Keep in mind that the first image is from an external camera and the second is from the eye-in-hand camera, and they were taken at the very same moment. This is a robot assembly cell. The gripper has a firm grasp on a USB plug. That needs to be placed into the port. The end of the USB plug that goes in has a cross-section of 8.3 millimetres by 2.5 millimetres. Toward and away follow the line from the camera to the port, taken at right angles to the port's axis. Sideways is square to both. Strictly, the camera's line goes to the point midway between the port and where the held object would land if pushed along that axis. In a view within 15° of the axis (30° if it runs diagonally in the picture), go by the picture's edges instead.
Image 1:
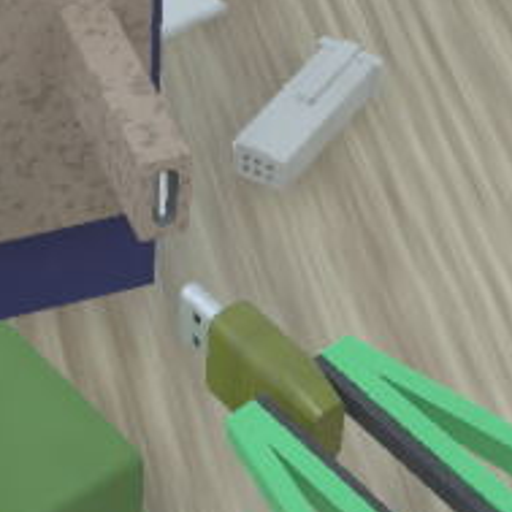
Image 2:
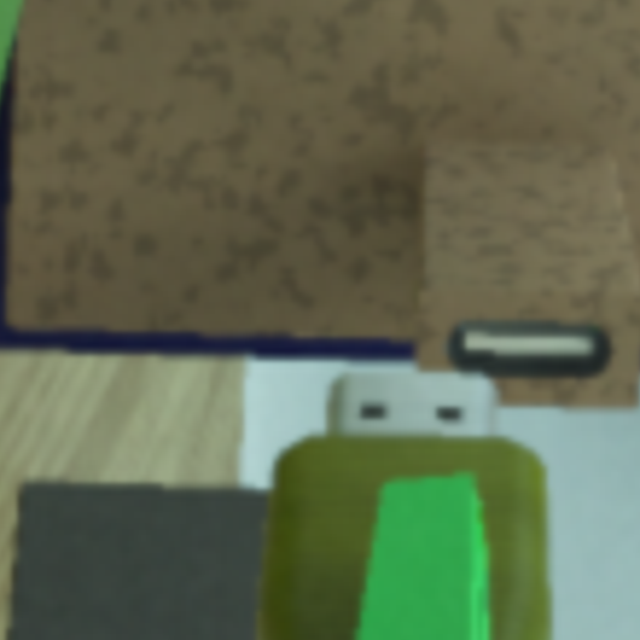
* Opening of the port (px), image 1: (165, 198)
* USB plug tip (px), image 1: (187, 308)
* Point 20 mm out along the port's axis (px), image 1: (228, 317)
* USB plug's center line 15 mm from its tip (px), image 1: (272, 387)
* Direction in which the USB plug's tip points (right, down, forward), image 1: [-0.60, -0.60, 0.53]
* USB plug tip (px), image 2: (412, 391)
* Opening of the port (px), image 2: (529, 349)
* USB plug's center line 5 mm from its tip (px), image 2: (410, 457)
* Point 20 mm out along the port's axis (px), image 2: (541, 487)
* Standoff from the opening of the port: 12 mm
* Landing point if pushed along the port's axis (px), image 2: (414, 317)
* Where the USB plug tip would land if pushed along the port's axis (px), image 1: (152, 240)
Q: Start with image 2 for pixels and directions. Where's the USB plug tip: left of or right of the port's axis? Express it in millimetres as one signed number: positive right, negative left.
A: -6
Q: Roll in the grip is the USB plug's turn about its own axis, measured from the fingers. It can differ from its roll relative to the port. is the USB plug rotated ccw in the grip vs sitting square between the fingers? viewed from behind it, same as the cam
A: no
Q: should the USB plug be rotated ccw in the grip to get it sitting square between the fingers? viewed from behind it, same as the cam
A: yes
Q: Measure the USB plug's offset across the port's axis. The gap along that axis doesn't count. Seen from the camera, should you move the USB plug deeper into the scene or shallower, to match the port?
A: Deeper
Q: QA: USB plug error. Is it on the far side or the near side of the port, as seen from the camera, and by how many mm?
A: Near side, 2 mm
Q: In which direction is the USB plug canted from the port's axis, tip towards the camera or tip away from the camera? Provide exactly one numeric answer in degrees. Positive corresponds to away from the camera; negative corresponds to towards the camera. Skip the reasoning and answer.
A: -18
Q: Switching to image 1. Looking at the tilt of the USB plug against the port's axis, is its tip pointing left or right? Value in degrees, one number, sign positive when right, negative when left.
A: -17
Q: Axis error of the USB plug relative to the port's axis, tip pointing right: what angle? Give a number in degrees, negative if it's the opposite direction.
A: -17
